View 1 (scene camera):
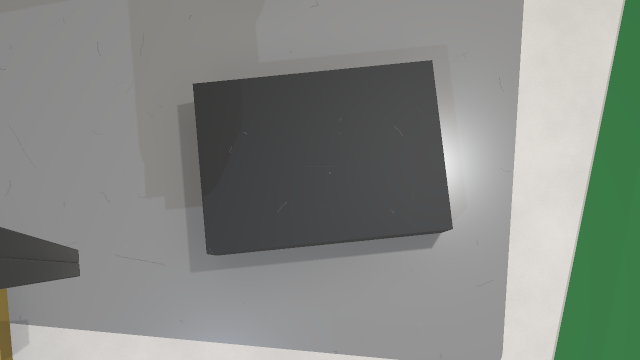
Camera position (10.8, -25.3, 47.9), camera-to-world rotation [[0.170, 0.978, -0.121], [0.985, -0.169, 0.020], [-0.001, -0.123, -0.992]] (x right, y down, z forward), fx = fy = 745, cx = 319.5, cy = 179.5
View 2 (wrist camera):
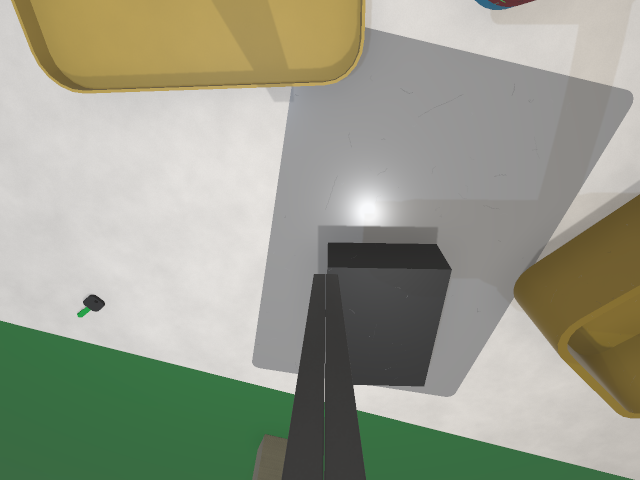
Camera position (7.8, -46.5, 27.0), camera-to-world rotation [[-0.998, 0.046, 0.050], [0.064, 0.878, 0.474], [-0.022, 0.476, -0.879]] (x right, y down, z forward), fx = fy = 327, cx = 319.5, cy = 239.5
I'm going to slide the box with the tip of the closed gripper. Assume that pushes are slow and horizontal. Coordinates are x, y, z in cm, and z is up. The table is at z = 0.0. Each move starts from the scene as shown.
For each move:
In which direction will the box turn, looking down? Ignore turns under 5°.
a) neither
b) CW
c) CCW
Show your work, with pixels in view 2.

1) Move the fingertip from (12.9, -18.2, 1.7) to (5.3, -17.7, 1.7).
Center of mass: (378, 317)
Path: (295, 358) to (364, 359)
Looking along the push, its line passes 6.4 cm right of the center of mass.
Pushing on the right turns it counterclockwise.
Answer: c

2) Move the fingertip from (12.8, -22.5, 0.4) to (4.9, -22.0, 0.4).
Center of mass: (378, 317)
Path: (293, 320) to (367, 321)
Looking along the push, its line passes 2.2 cm right of the center of mass.
Pushing on the right turns it counterclockwise.
Answer: c
